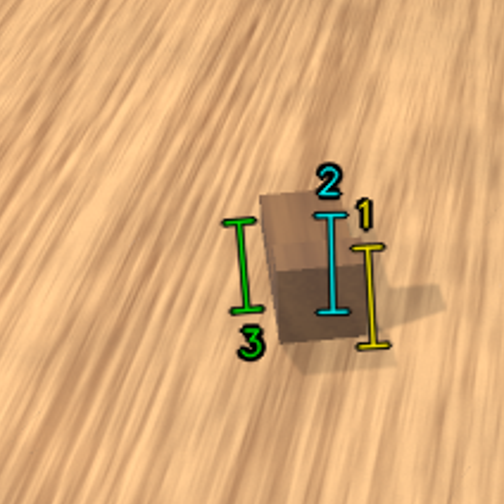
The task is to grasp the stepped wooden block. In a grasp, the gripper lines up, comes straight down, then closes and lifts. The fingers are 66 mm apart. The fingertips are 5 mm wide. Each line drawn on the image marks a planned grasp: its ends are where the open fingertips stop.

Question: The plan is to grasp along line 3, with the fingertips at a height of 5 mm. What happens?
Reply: The fingers miss it, and close on air.
